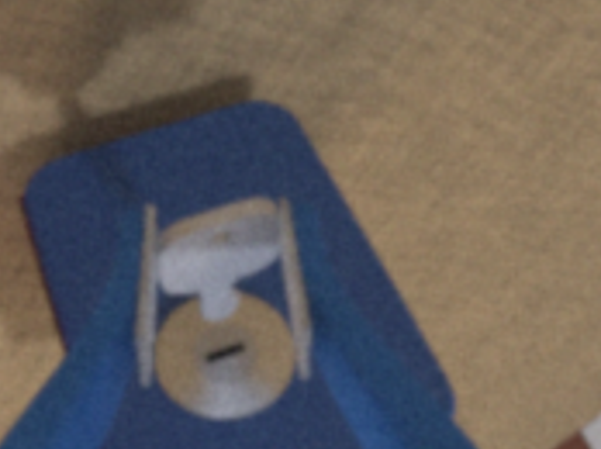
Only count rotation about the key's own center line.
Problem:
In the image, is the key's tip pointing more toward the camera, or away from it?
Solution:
Away

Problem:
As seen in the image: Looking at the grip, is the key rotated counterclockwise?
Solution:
Yes
